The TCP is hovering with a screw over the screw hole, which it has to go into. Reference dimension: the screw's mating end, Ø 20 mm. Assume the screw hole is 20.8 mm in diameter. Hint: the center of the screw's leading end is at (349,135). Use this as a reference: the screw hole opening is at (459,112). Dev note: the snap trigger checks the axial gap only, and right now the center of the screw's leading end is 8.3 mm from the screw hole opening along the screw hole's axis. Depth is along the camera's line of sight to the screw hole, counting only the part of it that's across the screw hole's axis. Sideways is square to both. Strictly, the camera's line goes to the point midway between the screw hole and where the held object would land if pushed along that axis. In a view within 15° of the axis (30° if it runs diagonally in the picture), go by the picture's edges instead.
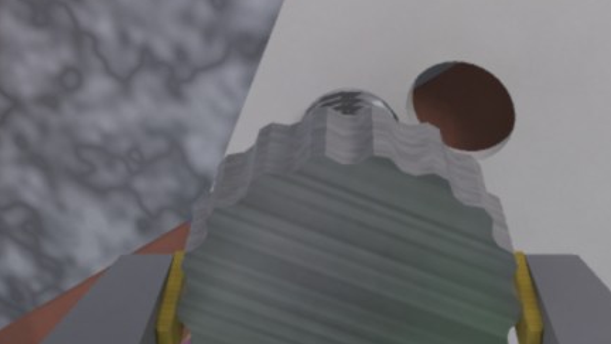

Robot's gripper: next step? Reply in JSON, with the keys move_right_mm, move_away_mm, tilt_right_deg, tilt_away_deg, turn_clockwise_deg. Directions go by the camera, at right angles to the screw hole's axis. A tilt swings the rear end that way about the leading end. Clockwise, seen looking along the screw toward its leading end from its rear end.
{"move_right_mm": 15.4, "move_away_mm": -11.6, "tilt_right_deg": -14, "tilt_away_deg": 12, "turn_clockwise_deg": 0}

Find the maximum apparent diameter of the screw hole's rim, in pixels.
112 px

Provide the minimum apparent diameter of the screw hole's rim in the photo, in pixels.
97 px

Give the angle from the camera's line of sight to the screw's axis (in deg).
24°

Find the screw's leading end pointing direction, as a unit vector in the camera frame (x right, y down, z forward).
[0.00, -0.44, 0.90]

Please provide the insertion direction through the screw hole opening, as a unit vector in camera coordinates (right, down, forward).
[0.31, -0.49, 0.81]

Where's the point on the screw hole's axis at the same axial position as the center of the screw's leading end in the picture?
(449,132)

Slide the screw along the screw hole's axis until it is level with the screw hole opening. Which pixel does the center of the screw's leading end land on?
(362,115)

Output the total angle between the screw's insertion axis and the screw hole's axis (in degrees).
19°
